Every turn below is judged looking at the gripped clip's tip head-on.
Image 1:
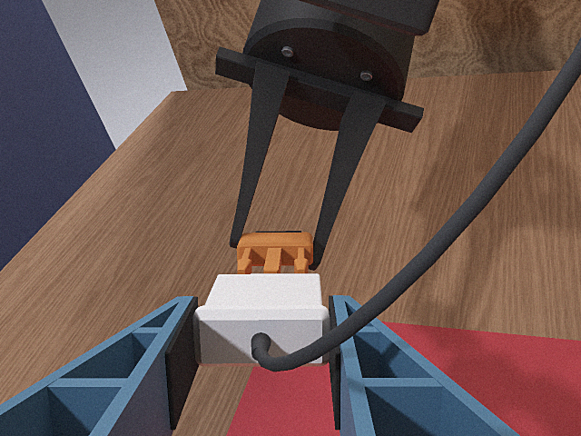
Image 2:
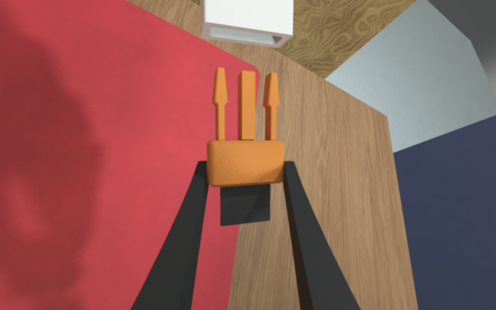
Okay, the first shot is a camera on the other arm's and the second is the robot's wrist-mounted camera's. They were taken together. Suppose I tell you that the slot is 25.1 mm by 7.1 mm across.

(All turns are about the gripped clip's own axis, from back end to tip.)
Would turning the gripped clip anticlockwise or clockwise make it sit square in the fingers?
clockwise
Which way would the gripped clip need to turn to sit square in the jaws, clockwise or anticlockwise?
clockwise
